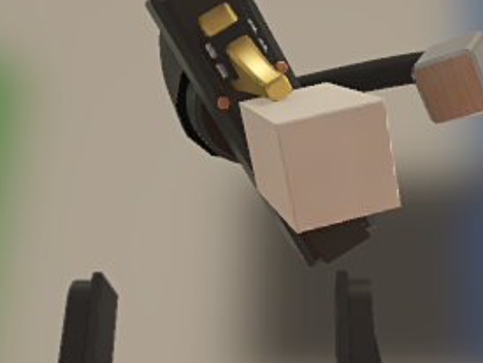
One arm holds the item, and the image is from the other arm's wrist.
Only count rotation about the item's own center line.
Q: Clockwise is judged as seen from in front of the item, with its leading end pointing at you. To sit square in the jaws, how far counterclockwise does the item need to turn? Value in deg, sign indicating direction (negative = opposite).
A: 19
